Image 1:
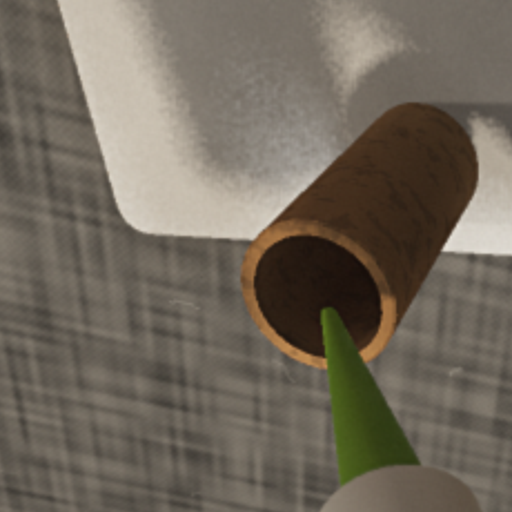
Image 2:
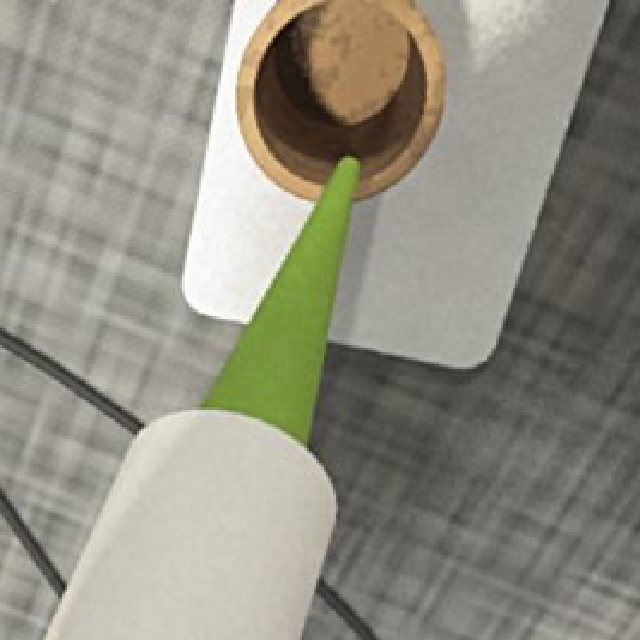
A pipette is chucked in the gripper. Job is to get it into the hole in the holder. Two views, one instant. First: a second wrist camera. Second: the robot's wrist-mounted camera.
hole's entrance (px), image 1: [318, 299]
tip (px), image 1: [329, 314]
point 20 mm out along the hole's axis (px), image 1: [270, 361]
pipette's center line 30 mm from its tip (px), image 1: [372, 446]
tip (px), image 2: [349, 167]
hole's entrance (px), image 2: [339, 95]
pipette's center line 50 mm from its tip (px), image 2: [212, 536]
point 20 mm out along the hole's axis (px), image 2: [337, 124]
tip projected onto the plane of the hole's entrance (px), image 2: [348, 150]
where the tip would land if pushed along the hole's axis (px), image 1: [350, 285]

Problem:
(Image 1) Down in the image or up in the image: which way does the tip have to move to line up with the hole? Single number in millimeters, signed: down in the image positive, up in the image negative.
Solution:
2.1

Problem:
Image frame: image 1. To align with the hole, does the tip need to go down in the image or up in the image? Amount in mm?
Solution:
down, 2.1 mm

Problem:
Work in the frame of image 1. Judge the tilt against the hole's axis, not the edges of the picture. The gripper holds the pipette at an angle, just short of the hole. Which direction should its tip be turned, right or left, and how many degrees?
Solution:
Right, 23.7 degrees

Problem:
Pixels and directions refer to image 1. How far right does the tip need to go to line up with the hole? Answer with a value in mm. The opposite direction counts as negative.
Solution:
-5.0

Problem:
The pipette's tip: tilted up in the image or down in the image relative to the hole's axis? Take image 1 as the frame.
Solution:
up

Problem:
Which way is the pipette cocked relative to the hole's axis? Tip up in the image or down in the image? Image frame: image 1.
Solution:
up

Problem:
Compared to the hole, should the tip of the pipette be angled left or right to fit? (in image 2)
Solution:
Left.

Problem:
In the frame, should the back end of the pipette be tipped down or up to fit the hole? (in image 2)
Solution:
up
